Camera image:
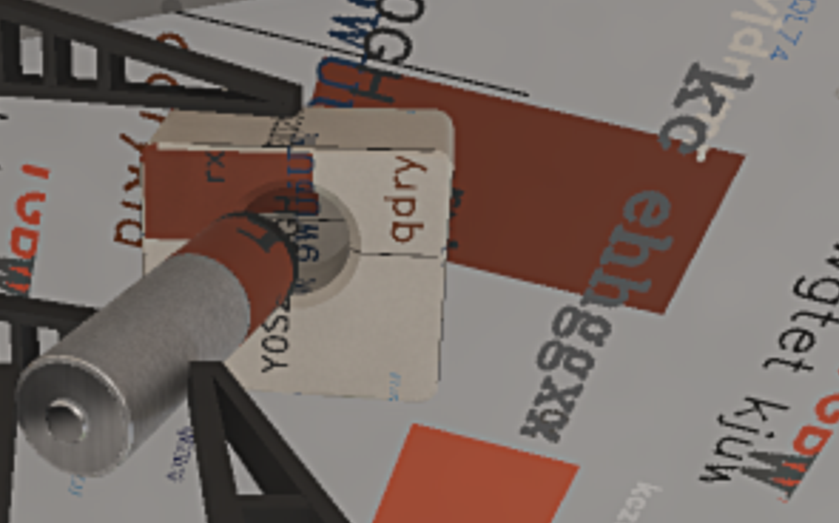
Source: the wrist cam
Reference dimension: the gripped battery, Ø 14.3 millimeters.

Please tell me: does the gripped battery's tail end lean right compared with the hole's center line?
No
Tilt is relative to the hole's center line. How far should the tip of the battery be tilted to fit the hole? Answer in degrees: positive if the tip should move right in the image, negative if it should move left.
-14.0°
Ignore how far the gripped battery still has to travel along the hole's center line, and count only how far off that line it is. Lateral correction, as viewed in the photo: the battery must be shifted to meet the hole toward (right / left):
Right
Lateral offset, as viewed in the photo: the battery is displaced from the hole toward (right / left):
Left
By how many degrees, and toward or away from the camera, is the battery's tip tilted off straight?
4.0 degrees, toward the camera.
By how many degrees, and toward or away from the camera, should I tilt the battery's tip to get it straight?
4.0 degrees, away from the camera.
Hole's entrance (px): (290, 245)
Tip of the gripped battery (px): (249, 260)
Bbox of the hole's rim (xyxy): [233, 190, 349, 298]
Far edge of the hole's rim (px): (273, 295)
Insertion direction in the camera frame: [0.24, -0.40, 0.88]
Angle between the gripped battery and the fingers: 28.8°
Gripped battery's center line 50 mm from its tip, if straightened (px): (185, 436)
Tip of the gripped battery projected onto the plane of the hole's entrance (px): (257, 240)
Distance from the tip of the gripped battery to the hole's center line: 5 mm
